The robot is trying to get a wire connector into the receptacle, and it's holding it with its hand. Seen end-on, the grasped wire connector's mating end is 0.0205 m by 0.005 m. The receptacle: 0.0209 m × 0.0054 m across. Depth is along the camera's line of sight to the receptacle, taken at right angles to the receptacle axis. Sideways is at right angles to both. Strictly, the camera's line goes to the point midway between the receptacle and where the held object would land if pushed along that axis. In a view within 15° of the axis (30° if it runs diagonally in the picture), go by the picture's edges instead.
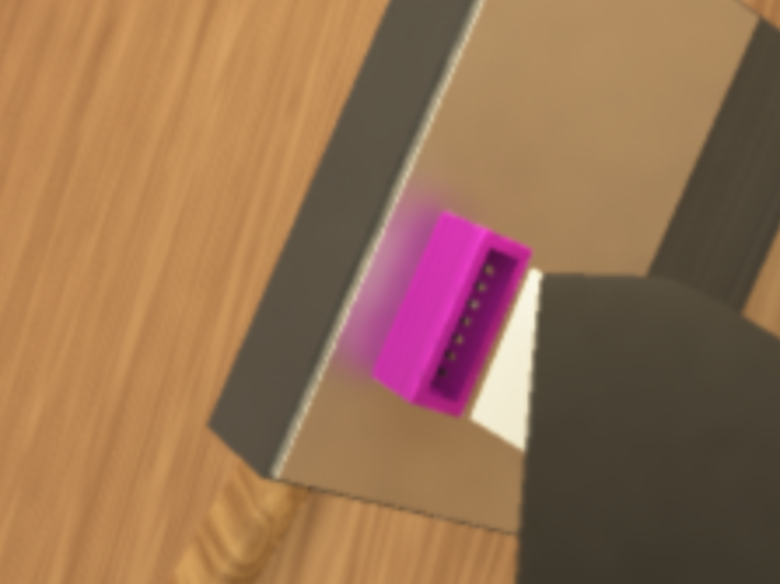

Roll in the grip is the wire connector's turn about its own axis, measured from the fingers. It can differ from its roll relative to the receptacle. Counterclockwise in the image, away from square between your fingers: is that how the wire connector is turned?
No
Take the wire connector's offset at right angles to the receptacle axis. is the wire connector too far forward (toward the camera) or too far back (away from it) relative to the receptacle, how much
too far back, 1.8 mm
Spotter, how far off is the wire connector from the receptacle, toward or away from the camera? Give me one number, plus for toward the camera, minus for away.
-1.8 mm
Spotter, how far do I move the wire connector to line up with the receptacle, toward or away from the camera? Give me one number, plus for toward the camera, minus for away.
+1.8 mm
